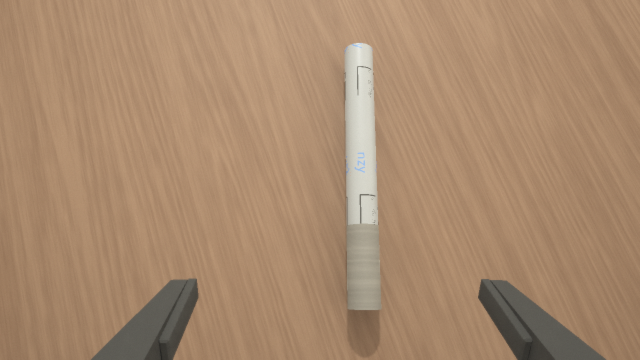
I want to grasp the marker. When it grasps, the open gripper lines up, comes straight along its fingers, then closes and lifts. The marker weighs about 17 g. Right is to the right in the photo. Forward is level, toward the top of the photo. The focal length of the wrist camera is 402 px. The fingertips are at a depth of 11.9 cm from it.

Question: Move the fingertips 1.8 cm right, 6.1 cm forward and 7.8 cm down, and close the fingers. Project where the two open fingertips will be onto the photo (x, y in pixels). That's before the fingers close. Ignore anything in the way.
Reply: (280, 164) and (439, 166)

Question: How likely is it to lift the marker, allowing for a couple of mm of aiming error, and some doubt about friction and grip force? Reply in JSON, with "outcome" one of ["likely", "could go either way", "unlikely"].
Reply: {"outcome": "likely"}
